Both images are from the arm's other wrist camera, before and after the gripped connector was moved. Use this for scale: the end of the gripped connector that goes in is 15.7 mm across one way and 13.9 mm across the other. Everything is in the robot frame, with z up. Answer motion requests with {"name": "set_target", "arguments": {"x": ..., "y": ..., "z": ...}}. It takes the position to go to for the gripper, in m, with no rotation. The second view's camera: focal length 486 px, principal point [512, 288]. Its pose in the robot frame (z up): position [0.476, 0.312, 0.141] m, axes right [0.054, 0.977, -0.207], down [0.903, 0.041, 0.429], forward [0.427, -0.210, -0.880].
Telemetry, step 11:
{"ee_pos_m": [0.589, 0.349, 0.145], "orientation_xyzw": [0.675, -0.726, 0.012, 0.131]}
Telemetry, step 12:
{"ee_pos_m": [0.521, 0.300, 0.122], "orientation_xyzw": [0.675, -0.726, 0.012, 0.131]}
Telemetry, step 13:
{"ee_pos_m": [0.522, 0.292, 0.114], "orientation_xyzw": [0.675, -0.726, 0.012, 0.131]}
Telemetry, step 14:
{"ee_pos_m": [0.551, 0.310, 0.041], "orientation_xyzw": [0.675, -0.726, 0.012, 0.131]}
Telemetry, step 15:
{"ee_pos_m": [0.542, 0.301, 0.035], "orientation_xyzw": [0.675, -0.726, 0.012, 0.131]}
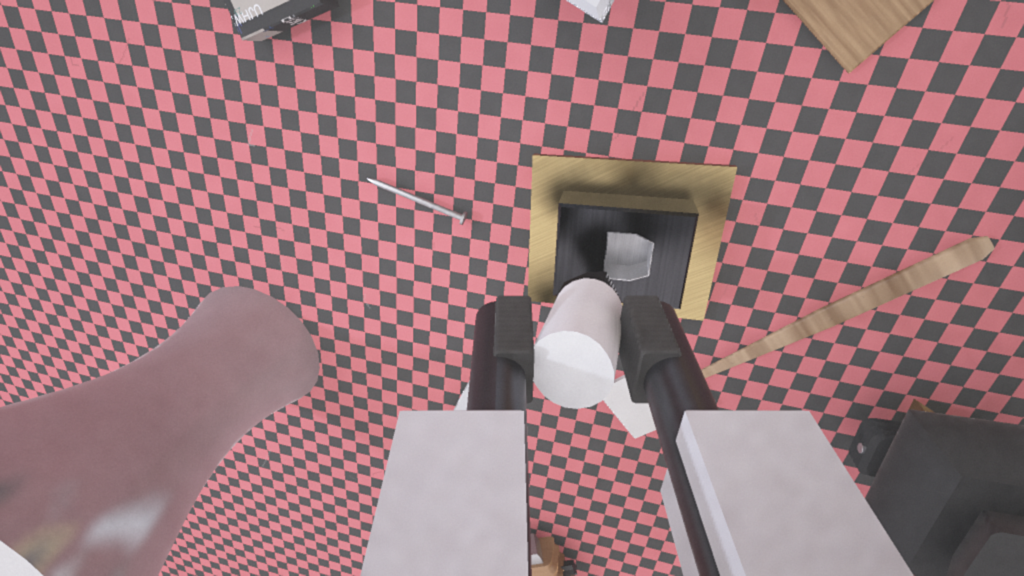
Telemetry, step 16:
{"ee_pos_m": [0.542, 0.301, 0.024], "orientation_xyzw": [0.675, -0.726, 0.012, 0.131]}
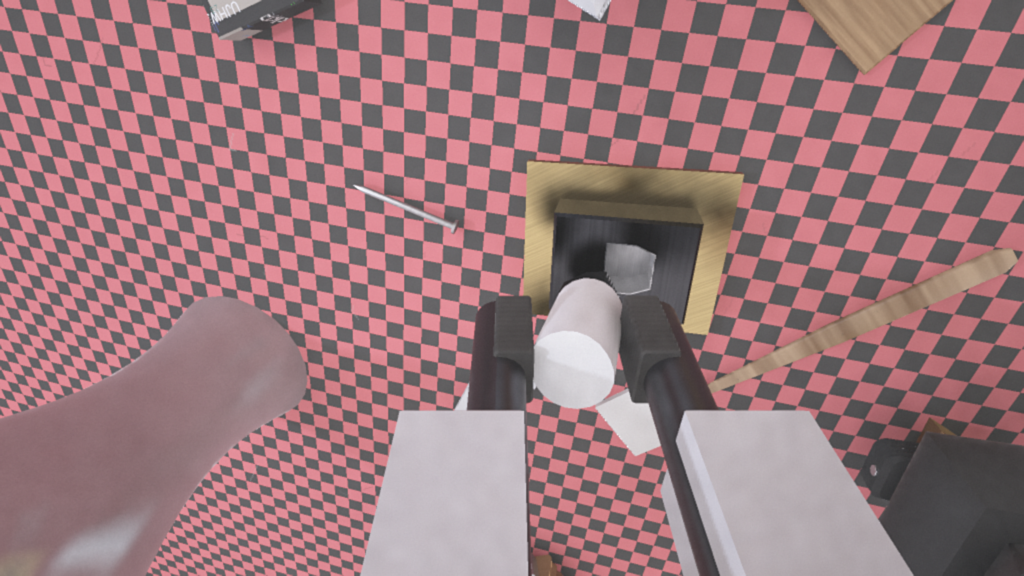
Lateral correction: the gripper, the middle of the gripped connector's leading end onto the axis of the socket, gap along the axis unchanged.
{"name": "set_target", "arguments": {"x": 0.535, "y": 0.311, "z": 0.024}}
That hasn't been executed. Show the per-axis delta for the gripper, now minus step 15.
[0.000, 0.000, -0.011]
